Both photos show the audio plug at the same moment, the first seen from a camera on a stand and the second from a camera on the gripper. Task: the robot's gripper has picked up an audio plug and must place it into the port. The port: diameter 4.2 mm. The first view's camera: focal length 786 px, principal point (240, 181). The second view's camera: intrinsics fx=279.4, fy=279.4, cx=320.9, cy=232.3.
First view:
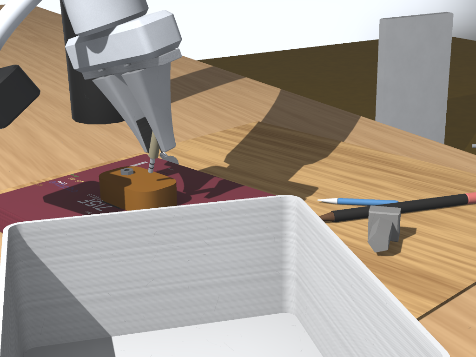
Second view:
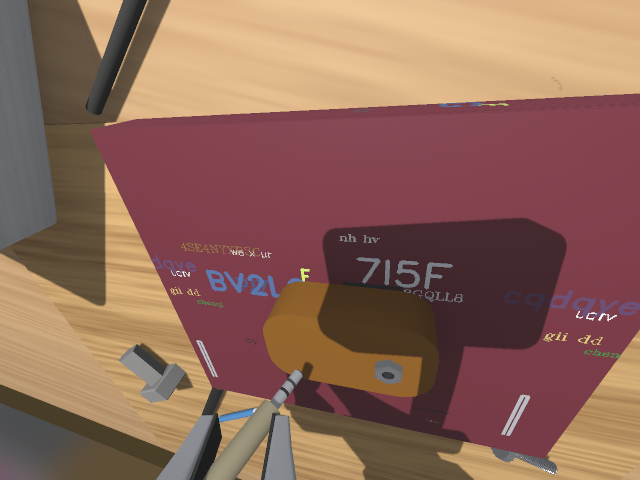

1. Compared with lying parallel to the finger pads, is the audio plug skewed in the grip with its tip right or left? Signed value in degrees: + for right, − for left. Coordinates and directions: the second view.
+33.3
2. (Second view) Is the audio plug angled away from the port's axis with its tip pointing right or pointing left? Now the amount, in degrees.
right, 19.7 deg
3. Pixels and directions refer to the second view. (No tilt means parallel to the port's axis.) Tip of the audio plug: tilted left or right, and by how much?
Right by 19.7°
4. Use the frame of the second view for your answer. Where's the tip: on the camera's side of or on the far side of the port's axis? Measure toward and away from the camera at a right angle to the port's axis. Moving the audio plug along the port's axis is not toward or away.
far side
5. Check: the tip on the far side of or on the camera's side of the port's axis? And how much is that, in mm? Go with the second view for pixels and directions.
far side, 3.0 mm
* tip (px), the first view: (150, 172)
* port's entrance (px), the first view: (126, 170)
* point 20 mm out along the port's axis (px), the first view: (125, 144)
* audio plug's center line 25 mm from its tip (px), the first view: (155, 142)
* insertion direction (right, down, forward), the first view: [0.02, 0.94, 0.33]
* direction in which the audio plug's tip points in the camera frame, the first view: [-0.20, 0.81, 0.55]
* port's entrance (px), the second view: (388, 375)
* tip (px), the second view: (299, 372)
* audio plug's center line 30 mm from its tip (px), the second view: (231, 461)
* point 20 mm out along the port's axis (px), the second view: (385, 442)
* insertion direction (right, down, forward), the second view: [0.23, -0.51, 0.83]
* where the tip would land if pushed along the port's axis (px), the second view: (303, 358)
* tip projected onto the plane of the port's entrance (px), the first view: (150, 179)
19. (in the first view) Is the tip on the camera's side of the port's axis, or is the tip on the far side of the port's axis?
camera's side
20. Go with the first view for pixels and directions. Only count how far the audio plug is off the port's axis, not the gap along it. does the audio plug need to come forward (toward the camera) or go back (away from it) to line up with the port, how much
back, 24.5 mm
